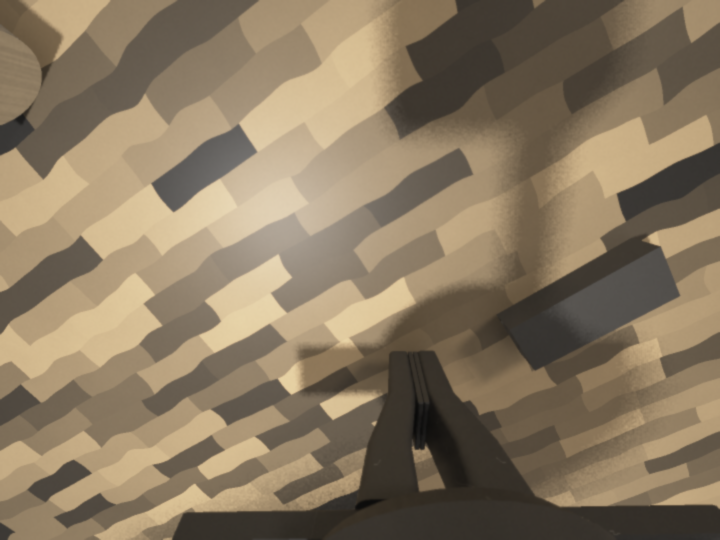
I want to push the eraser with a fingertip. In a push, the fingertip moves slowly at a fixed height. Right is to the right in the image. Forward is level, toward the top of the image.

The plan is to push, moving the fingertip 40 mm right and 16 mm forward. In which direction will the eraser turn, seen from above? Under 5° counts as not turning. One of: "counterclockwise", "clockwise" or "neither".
neither
